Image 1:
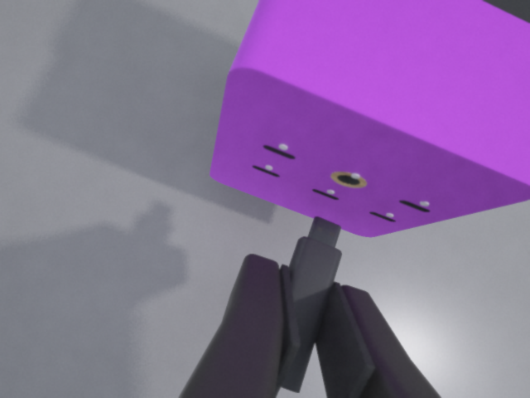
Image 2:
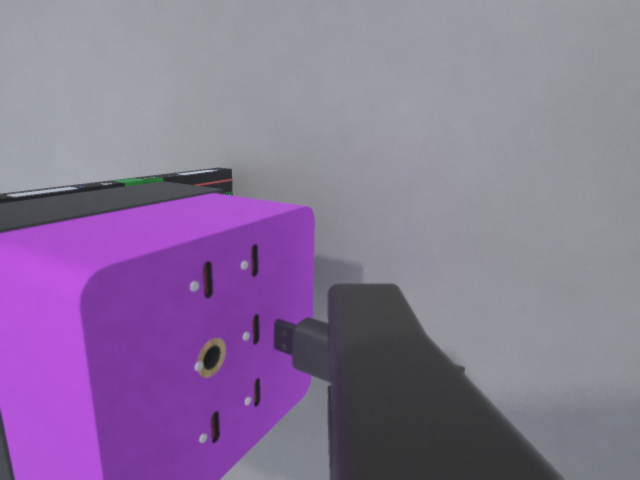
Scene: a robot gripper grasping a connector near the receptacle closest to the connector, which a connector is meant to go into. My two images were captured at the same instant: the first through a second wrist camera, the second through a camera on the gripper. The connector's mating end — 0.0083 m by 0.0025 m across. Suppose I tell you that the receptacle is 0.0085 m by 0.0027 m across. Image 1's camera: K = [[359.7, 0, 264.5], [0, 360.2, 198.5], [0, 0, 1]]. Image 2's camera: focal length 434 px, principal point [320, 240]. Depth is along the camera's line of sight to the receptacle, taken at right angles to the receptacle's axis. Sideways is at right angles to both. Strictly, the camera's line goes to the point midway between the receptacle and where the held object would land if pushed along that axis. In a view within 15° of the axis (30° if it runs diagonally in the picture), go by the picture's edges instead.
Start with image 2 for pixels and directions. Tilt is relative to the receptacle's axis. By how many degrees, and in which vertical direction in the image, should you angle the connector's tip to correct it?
1.7° down
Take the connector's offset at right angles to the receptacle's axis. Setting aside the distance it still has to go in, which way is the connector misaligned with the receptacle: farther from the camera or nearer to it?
Nearer
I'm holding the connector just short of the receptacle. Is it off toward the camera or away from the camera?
It's off toward the camera.
